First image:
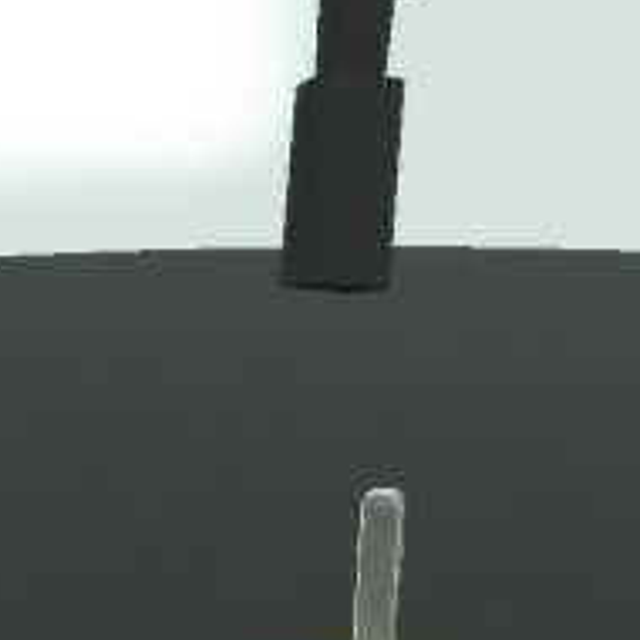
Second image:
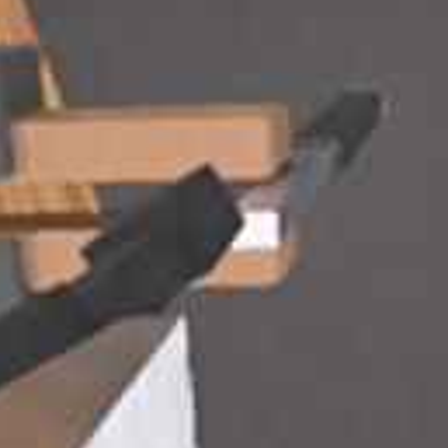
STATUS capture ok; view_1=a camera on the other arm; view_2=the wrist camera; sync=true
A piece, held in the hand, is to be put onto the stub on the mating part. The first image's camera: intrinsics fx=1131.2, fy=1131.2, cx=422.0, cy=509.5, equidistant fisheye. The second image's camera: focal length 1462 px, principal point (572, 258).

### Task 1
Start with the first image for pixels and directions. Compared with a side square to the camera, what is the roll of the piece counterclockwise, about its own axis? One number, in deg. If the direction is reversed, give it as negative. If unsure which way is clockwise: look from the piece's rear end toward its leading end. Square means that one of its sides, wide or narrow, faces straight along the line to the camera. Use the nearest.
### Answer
21
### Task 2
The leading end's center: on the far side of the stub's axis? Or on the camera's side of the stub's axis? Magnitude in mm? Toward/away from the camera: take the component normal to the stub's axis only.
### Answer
camera's side, 2 mm
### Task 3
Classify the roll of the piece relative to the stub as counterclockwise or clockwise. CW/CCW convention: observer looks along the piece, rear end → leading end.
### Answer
counterclockwise
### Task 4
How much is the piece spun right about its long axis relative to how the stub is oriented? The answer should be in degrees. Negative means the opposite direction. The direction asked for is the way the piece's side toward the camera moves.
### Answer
28
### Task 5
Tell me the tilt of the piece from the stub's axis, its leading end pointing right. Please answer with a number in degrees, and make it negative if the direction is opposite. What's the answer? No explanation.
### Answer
0
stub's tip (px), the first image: (384, 491)
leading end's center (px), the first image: (333, 288)
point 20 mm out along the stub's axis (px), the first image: (395, 325)
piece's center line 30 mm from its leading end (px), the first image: (352, 42)
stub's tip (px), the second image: (248, 232)
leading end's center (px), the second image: (190, 215)
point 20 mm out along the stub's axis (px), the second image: (219, 264)
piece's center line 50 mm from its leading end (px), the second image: (87, 320)
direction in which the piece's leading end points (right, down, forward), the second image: [-0.06, -0.23, 0.97]
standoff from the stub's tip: 24 mm
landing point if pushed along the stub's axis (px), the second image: (227, 182)
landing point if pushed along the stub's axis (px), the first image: (320, 489)
